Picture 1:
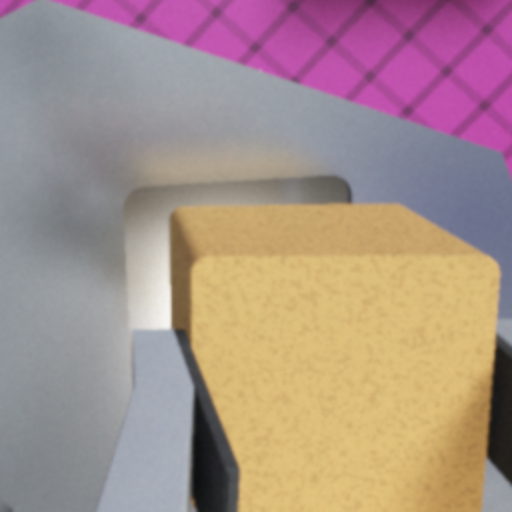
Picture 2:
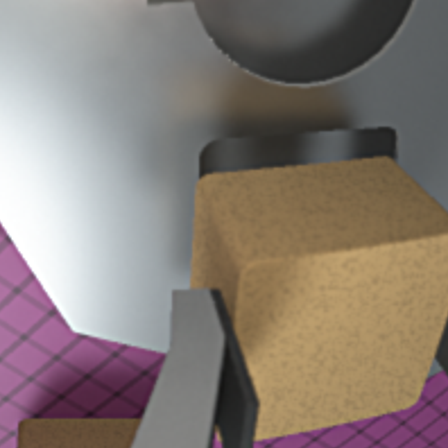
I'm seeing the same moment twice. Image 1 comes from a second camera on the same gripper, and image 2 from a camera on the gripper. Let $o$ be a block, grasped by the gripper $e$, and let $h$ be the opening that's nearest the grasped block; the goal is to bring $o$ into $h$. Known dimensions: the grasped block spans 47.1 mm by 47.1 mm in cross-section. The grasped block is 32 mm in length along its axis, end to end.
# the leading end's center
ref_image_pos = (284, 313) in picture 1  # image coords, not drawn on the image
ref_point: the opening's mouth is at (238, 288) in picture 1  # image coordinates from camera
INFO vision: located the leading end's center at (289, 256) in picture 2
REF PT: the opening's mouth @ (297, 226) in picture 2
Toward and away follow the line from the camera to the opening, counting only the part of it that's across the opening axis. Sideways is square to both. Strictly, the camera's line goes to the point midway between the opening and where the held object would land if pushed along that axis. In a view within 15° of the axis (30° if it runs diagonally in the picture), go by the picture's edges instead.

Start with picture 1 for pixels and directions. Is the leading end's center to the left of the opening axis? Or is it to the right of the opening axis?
right
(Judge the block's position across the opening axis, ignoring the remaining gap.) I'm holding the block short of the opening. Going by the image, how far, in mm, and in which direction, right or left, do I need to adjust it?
5.7 mm, left
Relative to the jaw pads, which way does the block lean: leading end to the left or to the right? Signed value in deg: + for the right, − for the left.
+5
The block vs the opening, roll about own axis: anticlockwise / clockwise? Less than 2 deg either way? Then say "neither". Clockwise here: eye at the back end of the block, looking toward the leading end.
neither
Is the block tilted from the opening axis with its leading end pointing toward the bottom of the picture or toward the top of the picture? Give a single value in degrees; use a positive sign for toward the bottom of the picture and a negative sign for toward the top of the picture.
0
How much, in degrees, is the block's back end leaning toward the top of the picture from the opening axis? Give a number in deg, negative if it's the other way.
0
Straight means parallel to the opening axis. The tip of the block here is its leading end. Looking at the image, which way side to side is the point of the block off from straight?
Right
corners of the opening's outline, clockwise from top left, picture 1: (122, 187), (352, 173), (350, 385), (132, 395)
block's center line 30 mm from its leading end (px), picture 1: (332, 386)
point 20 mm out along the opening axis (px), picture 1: (266, 324)
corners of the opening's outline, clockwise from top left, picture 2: (199, 140), (402, 125), (373, 294), (194, 315)
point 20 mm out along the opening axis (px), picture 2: (321, 273)
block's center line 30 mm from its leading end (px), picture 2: (340, 340)
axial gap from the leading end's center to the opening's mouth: 13.3 mm
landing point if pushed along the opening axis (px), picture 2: (275, 226)
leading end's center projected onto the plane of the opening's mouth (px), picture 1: (263, 289)
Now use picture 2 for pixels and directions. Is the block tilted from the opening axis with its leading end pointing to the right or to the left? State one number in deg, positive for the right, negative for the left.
-4
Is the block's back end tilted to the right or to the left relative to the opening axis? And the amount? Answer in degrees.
right, 4 deg
